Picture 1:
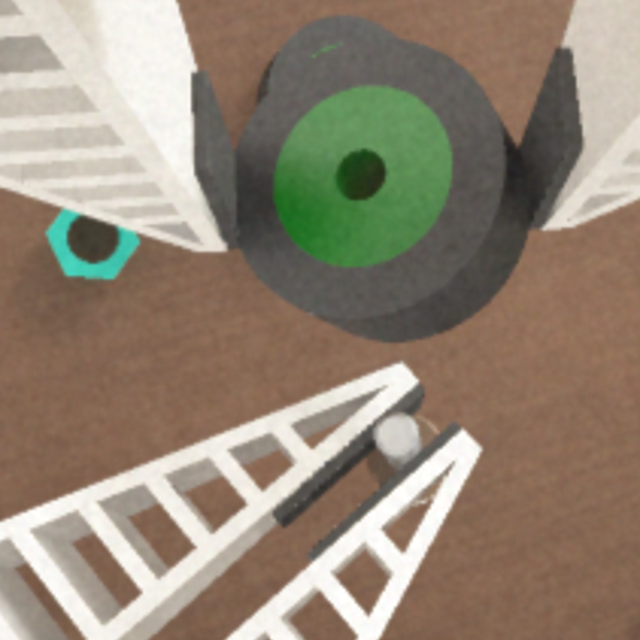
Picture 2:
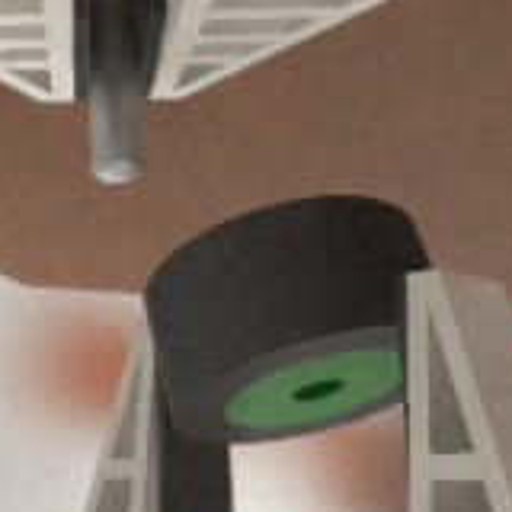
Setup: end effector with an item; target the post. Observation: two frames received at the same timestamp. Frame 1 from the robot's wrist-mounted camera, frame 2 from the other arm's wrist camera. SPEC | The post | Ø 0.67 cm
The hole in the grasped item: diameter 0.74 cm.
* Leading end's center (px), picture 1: [402, 213]
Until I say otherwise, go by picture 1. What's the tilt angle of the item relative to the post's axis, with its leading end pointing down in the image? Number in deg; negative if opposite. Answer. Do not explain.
-1
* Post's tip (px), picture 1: [395, 433]
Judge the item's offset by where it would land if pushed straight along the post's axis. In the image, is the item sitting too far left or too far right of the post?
Right
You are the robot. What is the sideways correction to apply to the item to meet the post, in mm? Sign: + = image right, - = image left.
-2 mm
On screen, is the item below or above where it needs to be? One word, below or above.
above
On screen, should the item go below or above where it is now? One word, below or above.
below
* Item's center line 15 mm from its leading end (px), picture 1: [370, 183]
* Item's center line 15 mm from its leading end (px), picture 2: [309, 362]
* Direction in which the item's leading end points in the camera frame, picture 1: [0.34, 0.22, 0.91]
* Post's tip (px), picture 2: [117, 175]
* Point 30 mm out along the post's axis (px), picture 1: [384, 407]
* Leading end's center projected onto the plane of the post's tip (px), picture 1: [404, 226]
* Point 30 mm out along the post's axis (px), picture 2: [128, 419]
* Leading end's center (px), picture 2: [277, 265]
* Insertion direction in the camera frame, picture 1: [0.08, 0.24, 0.97]
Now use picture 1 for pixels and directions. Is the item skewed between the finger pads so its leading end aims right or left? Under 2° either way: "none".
Right
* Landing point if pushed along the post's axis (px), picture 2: [273, 222]
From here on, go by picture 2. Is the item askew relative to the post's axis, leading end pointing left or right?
Left
